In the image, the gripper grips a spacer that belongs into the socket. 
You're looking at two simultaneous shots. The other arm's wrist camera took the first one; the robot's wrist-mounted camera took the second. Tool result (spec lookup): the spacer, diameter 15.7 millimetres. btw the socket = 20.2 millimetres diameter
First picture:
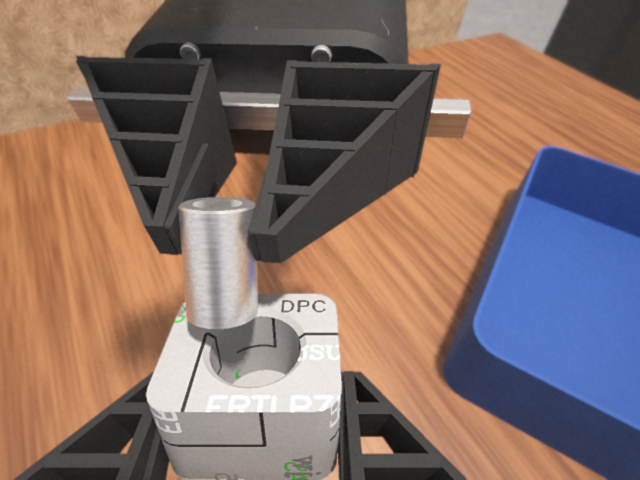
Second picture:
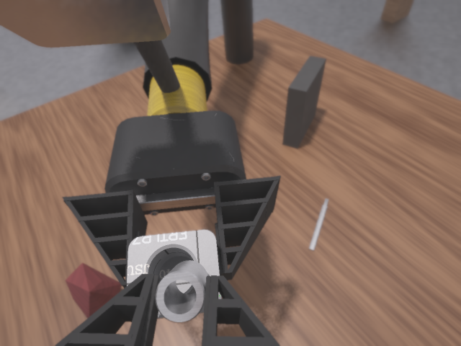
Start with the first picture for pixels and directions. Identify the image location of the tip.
(222, 311)
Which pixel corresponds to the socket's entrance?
(255, 344)
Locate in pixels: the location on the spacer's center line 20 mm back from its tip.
(218, 225)
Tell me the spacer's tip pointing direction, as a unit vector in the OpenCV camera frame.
[-0.02, 0.96, 0.28]
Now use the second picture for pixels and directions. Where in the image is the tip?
(188, 280)
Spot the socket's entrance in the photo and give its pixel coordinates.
(171, 271)
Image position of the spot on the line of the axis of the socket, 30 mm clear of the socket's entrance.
(156, 258)
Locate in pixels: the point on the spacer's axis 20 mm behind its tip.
(182, 293)
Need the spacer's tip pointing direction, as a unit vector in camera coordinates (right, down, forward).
[-0.02, 0.17, 0.99]
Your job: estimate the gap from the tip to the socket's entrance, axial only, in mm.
4.9 mm
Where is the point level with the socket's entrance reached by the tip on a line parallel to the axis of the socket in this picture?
(190, 282)
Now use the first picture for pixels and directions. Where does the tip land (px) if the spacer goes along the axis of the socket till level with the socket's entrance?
(225, 327)
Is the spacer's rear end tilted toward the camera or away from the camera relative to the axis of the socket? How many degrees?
away, 16 degrees
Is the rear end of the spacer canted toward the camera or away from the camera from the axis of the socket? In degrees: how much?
away, 16 degrees
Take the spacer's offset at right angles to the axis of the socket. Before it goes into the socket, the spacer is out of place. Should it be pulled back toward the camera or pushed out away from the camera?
Pulled back
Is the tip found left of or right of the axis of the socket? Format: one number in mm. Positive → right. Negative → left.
-5.9
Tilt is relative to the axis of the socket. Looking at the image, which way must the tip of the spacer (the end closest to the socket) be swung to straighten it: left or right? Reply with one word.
right
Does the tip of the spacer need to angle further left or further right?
Further right
